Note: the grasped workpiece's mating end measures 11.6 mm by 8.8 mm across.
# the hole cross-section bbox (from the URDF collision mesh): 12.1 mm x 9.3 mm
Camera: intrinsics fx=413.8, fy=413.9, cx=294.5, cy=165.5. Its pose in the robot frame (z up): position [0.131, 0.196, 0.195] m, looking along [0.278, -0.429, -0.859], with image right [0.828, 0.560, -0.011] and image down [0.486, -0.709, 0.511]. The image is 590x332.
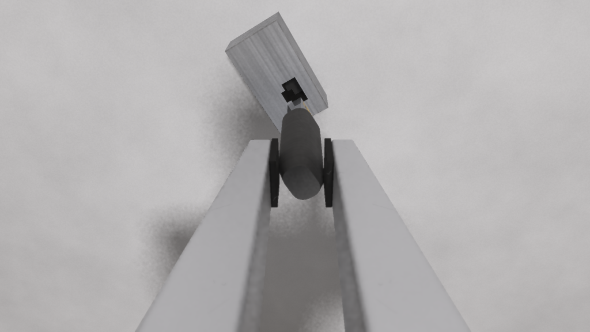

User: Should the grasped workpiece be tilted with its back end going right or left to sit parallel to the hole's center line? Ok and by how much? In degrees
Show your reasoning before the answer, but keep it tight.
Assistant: Tip at (301, 111)
50 mm back along its center line: (301, 171)
If it were straight, that would be at (301, 171)
The difference has a component of 0.0 px left
At about 3.02 px/mm, that's 0.0 / 3.02 = 0.0 mm
Its back end leans asin(0.0 / 50) = 0° that way
Final answer: 0°
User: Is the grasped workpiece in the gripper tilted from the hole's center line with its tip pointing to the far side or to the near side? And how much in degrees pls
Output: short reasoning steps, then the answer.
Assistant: If it were straight, the grasped workpiece would be seen about 23° from end-on
It's seen about 23° from end-on
Its back end leans 23 - 23 = 0°
Final answer: 0°
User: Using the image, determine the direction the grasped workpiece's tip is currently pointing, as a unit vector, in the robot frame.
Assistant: [0.00, 0.00, -1.00]
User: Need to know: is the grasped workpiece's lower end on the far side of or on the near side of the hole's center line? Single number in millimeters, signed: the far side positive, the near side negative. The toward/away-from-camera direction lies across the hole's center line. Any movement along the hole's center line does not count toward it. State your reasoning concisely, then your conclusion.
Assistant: Tip at (301, 111), hole at (294, 91)
Gap along the axis ≈ 11.5 mm
Pushed straight in, it lands at (301, 101)
Its miss has a component of 9.5 px to the far side
Scale that way ≈ 2.07 px/mm
Offset = 9.5 / 2.07 = 4.6 mm
Final answer: +4.6
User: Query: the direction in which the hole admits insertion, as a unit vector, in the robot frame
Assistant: [0.00, 0.00, -1.00]
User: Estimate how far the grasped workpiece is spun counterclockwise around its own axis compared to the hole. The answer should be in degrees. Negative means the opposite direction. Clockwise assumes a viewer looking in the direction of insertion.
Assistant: +2
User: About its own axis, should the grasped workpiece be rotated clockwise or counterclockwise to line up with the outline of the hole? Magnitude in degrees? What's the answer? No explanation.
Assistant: clockwise, 2°
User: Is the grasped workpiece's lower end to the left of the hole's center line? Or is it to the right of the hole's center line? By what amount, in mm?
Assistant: right, 3.0 mm
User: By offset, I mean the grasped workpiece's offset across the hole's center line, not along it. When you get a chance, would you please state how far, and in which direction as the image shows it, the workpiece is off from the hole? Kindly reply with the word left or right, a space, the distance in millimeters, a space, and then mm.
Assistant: right 3.0 mm
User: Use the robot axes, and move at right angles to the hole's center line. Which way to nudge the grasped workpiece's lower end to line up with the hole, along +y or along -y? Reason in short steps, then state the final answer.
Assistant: Move right ≈ -3.0 mm, along [0.83, 0.55, 0.00]
Move to the far side ≈ -4.6 mm, along [0.55, -0.83, 0.00]
y: -3.0 × 0.55 + -4.6 × -0.83 = 2.2 mm
Final answer: +y
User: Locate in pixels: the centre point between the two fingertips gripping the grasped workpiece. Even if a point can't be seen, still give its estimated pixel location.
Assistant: (301, 160)
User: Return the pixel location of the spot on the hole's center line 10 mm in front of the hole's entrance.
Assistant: (294, 100)
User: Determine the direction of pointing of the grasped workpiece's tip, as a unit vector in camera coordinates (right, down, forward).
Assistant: [0.01, -0.51, 0.86]
